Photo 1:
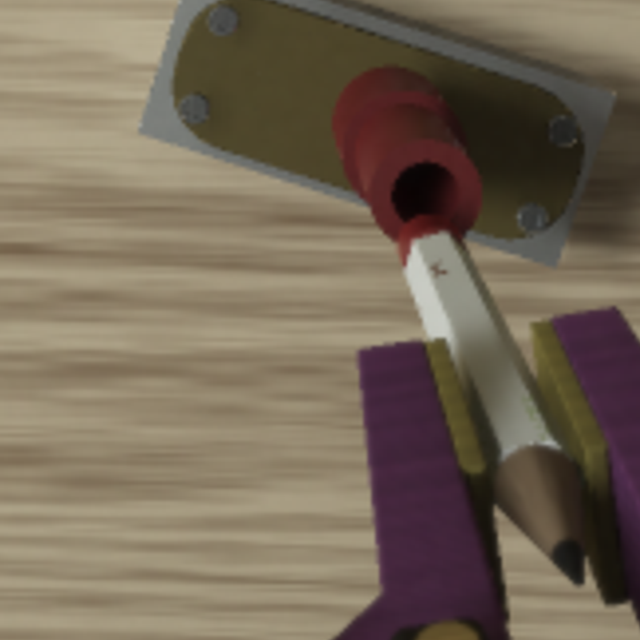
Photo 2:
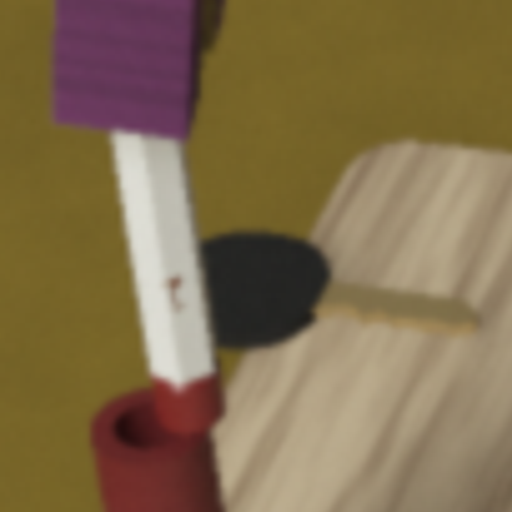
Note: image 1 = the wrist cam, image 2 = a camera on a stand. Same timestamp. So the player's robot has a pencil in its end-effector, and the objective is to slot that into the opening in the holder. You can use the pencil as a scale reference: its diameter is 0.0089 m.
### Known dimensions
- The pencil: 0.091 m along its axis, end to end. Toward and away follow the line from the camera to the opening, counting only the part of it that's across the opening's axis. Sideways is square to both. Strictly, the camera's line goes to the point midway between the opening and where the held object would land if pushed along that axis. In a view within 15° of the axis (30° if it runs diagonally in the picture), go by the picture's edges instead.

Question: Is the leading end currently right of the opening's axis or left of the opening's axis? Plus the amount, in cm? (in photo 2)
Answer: 0.56 cm right
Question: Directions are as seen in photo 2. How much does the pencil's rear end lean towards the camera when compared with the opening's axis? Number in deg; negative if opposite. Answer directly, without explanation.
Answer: 0.0
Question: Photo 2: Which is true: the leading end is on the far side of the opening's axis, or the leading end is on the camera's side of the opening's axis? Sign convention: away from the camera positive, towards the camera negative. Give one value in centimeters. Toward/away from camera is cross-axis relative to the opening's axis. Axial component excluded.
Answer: -0.25
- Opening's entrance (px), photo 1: (425, 195)
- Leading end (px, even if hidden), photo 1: (428, 243)
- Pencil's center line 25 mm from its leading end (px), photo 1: (454, 302)
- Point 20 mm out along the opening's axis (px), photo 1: (446, 236)
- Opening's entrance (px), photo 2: (150, 425)
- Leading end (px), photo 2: (193, 417)
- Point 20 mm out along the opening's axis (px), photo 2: (129, 302)
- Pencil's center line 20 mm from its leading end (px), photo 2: (173, 293)
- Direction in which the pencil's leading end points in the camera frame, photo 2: [0.11, 0.70, 0.71]
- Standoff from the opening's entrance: 0.21 cm
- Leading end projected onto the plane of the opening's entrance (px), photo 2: (195, 430)
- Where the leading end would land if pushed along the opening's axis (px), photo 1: (426, 239)
